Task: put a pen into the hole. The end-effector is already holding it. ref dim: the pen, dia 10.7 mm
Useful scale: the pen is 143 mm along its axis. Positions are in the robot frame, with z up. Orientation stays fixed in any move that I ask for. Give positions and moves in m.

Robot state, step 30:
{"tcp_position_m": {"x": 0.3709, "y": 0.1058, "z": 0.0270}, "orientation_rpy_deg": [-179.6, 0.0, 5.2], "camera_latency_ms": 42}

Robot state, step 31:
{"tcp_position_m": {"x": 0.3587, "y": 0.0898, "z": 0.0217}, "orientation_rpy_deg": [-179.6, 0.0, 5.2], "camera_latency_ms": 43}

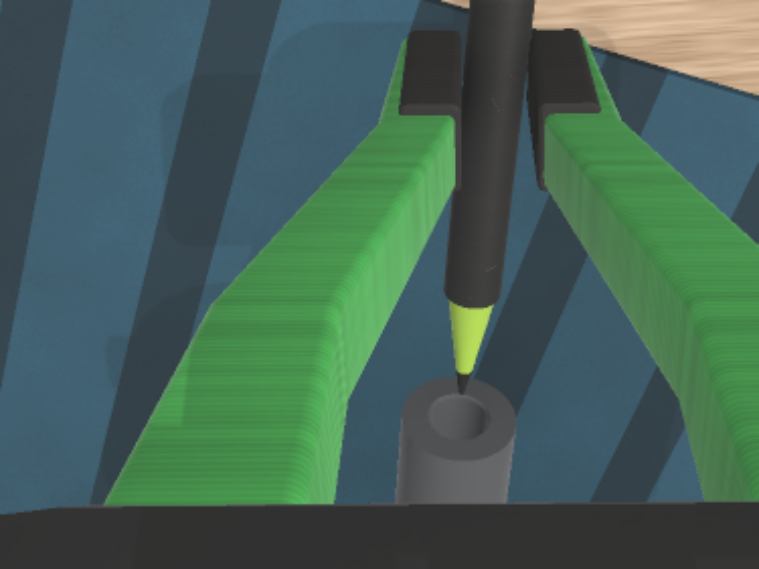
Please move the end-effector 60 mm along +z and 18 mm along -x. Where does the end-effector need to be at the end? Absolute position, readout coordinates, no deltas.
{"x": 0.3407, "y": 0.0898, "z": 0.0817}
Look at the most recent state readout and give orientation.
[-179.6, 0.0, 5.2]
